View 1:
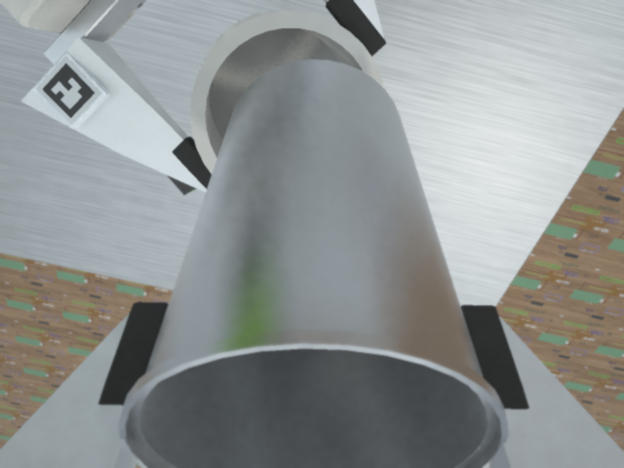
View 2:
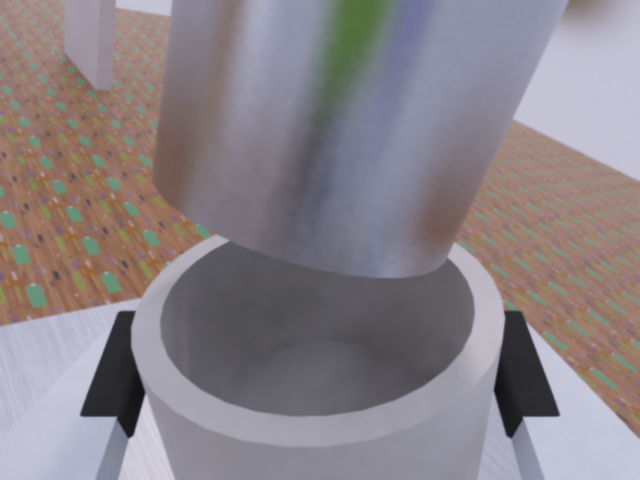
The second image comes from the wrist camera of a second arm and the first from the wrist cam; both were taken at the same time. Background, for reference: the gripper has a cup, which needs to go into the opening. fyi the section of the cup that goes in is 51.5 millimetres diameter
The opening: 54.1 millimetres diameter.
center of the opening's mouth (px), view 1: (291, 119)
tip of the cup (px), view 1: (315, 143)
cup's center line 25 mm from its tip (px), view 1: (314, 196)
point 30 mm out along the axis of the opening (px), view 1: (305, 142)
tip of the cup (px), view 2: (305, 201)
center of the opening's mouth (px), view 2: (316, 292)
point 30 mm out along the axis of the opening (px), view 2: (304, 127)
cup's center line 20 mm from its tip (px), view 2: (339, 86)
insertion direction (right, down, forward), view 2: [0.05, 0.86, 0.51]
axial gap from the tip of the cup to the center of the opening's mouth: 14.8 mm
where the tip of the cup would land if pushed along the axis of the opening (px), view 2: (311, 271)
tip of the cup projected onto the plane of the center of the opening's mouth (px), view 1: (307, 132)
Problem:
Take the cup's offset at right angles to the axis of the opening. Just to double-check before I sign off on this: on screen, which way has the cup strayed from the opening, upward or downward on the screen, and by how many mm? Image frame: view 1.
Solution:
Downward, 4.3 mm
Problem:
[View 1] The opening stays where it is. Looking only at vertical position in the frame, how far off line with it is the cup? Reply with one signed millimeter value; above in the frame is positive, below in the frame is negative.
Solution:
-4.3 mm
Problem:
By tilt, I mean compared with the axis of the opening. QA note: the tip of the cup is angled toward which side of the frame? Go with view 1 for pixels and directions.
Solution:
Right
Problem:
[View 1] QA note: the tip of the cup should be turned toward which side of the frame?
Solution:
Left
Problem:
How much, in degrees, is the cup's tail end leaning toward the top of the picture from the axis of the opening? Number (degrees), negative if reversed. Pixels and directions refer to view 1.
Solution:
-18
